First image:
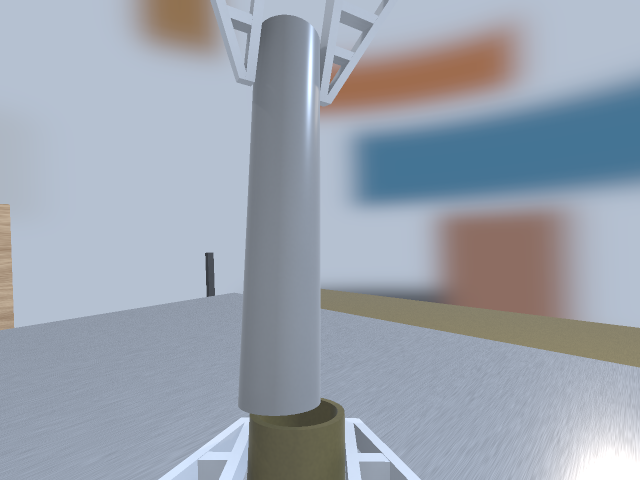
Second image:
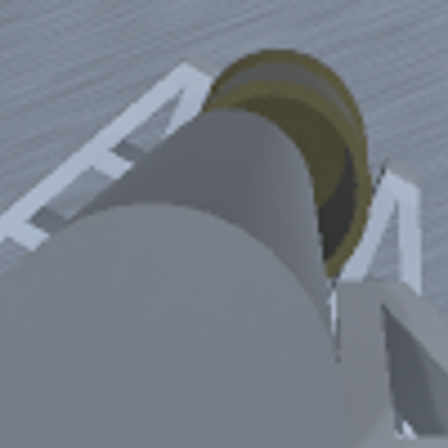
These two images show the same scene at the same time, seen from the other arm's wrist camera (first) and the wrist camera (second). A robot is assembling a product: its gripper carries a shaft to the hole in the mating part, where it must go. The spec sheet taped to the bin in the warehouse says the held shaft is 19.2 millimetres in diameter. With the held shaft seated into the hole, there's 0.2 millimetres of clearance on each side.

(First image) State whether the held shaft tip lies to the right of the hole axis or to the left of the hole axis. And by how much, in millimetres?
4.3 mm left
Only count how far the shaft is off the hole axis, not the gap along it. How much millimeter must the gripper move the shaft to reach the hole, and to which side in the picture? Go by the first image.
4.3 mm to the right
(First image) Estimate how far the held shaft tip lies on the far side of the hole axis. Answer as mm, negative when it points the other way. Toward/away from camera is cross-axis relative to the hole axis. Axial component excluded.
-2.7
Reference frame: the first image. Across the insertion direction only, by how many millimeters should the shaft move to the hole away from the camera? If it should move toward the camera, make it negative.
+2.7 mm
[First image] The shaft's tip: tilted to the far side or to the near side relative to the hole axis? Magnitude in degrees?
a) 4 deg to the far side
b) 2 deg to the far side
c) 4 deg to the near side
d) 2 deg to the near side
d
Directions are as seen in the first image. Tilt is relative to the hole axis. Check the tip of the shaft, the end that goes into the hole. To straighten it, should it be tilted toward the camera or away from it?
Away from it
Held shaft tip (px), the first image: (279, 401)
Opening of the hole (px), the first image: (297, 410)
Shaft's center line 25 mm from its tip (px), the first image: (282, 294)
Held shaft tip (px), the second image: (229, 200)
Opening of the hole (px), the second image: (272, 186)
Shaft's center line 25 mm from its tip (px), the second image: (218, 228)
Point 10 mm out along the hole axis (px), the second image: (271, 198)
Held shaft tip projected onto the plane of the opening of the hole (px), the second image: (230, 196)
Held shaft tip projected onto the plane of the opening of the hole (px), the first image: (279, 415)
